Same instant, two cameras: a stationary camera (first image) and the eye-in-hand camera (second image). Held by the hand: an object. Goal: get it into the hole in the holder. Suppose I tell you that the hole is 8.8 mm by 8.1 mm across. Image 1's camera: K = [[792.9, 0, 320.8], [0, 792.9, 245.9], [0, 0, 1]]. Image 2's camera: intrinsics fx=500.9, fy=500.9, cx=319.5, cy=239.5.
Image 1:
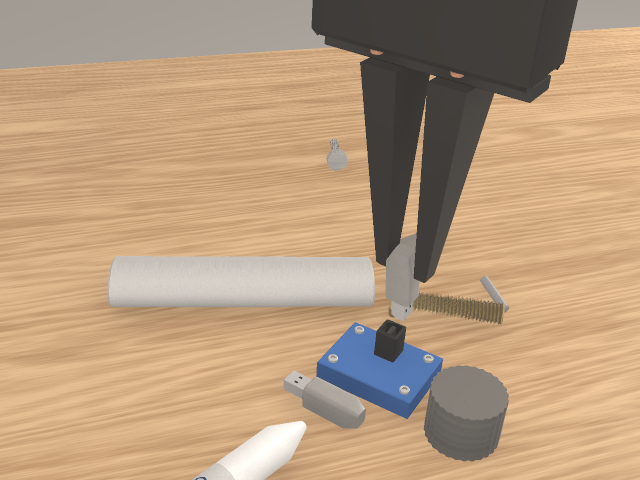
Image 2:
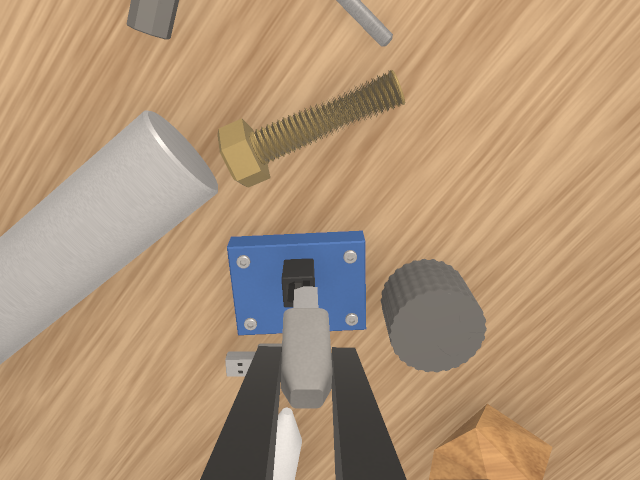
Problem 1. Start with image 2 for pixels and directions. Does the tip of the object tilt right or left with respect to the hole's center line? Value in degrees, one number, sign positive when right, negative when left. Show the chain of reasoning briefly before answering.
Tip at (305, 296)
30 mm back along its center line: (306, 367)
If it were straight, that would be at (303, 352)
The difference has a component of 3.3 px right
At about 3.8 px/mm, that's 3.3 / 3.8 = 0.9 mm
Its rear end leans asin(0.9 / 30) = 2° that way, so its tip points left
Answer: -2
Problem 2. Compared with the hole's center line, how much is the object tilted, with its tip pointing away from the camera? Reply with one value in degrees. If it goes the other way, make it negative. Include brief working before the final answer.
Tip at (305, 296)
30 mm back along its center line: (306, 367)
If it were straight, that would be at (303, 352)
The difference has a component of 16.9 px farther from the camera
At about 3.16 px/mm, that's 16.9 / 3.16 = 5.3 mm
Its rear end leans asin(5.3 / 30) = 10° that way, so its tip points closer to the camera
Answer: -10
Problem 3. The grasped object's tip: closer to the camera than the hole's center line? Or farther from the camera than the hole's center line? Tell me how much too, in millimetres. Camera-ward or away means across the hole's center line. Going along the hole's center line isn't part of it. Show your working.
Image 2: tip at (305, 296), hole at (298, 292)
Image 1: tip at (401, 313), hole at (391, 328)
Let g be the gap along the axis, d the offset away from image 2's camera, and s the offset to the right in image 2
s ≈ 2.3 mm
In image 2 it looks 1.0 mm out along the axis: 0.48 g + 0.88 d - 0.01 s = 1.0
In image 1 it looks 7.7 mm out along the axis: 0.78 g - 0.55 d - 0.3 s = 7.7
Solving: g = 8.4 mm, d = -3.4 mm
Answer: 3.4 mm closer
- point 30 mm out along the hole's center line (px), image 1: (397, 277)
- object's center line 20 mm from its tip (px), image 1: (402, 283)
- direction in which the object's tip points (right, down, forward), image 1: [0.04, 0.74, 0.68]
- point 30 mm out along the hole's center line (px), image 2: (295, 344)
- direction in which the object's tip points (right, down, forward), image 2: [-0.03, -0.54, 0.84]
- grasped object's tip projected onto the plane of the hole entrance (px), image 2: (305, 284)
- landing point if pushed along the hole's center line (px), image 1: (399, 327)
